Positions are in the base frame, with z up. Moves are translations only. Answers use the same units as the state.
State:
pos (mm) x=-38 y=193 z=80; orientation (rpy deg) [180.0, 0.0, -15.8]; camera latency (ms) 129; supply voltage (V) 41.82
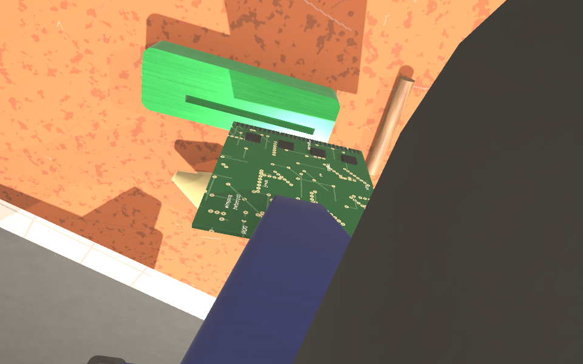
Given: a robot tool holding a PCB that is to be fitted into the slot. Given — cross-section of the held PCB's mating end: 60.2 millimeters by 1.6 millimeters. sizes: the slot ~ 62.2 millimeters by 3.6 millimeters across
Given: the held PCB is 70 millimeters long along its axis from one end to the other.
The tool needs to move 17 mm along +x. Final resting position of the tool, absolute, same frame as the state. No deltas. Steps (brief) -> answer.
Now at x=-38 y=193 z=80
Move by x=17 y=0 z=0
x: -38 + 17 = -21
y: 193 + 0 = 193
z: 80 + 0 = 80
Answer: x=-21 y=193 z=80
